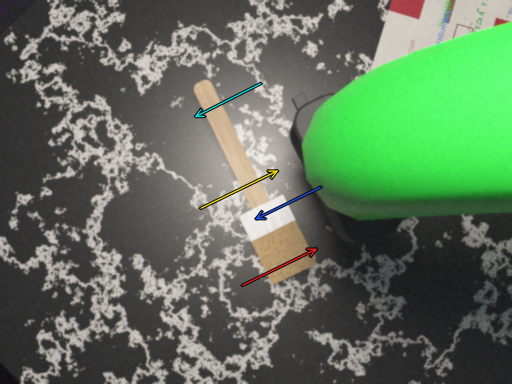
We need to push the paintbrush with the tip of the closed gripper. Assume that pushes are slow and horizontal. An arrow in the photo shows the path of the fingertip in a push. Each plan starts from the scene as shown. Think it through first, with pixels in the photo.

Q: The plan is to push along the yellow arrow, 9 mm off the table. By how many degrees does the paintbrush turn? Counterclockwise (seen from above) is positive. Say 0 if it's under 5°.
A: Center of mass: (257, 198)
Path: (200, 208) to (277, 171)
Looking along the push, its line passes 15 mm left of the center of mass.
Pushing on the left turns it clockwise.
Answer: -26

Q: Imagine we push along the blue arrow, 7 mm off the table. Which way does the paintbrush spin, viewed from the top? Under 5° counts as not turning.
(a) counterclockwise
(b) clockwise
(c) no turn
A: Center of mass: (257, 198)
Path: (320, 187) to (256, 218)
Looking along the push, its line passes 17 mm left of the center of mass.
Pushing on the left turns it clockwise.
Answer: b
